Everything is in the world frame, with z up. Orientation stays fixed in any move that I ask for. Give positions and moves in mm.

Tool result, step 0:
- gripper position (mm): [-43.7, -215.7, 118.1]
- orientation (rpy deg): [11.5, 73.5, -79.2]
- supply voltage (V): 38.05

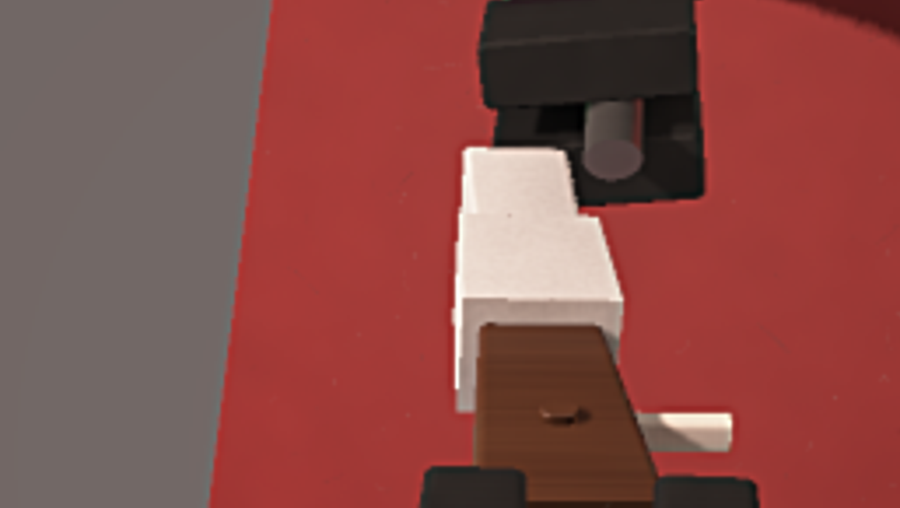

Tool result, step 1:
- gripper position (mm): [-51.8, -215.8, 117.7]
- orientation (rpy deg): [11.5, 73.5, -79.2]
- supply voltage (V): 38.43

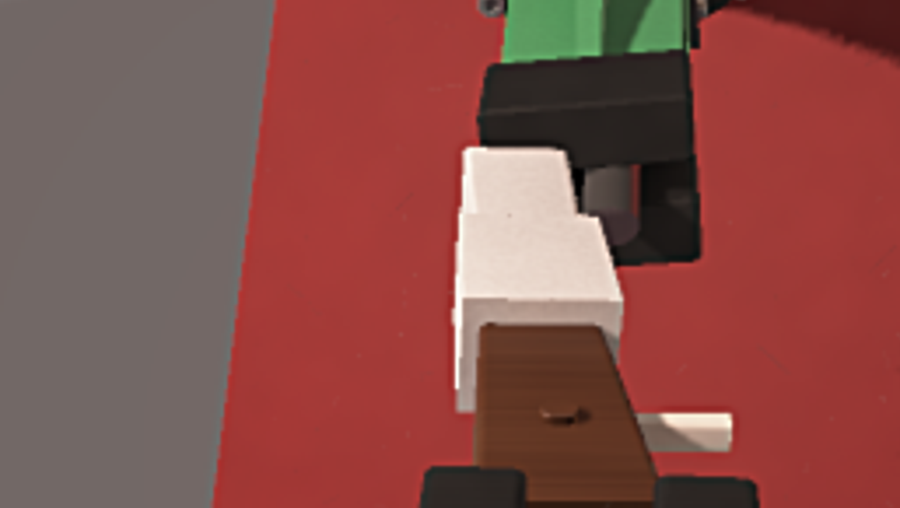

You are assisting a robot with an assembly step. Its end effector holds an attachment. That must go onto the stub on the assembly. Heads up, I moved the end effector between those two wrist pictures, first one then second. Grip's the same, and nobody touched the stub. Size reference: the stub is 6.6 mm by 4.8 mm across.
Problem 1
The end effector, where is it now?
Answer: [-51.8, -215.8, 117.7]
